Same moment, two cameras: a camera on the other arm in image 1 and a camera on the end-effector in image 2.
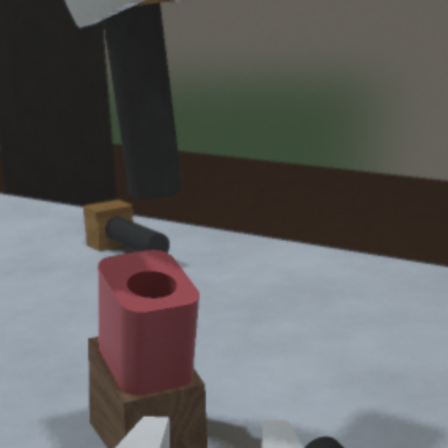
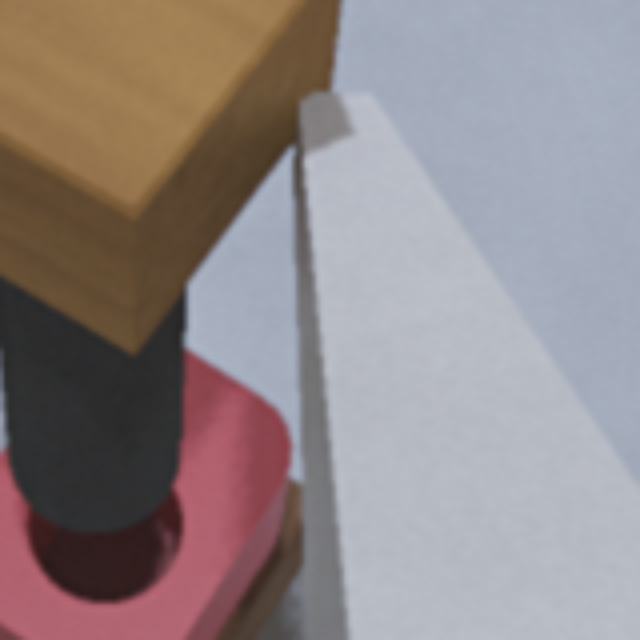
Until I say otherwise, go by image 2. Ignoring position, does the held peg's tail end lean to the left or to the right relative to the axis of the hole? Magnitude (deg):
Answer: 1° right
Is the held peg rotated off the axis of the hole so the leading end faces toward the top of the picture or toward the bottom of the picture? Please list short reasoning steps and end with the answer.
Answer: Leading end at (94, 450)
50 mm back along its center line: (86, 167)
If it were straight, that would be at (73, 296)
The difference has a component of 134.0 px toward the top of the picture
At about 12.34 px/mm, that's 134.0 / 12.34 = 10.9 mm
Its tail end leans asin(10.9 / 50) = 13° that way, so its leading end points toward the bottom of the picture
So: down
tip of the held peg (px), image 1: (156, 190)
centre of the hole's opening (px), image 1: (152, 284)
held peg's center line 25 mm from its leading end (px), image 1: (144, 108)
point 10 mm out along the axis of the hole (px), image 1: (153, 258)
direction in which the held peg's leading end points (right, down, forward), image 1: [0.08, 0.84, 0.54]
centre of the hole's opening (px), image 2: (105, 524)
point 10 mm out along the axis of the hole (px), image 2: (102, 504)
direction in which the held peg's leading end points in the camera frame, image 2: [-0.01, 0.59, 0.80]
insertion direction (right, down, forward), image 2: [0.01, 0.41, 0.91]
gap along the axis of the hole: 35.0 mm
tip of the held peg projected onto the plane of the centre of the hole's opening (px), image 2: (105, 526)
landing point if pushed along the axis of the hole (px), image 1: (152, 284)
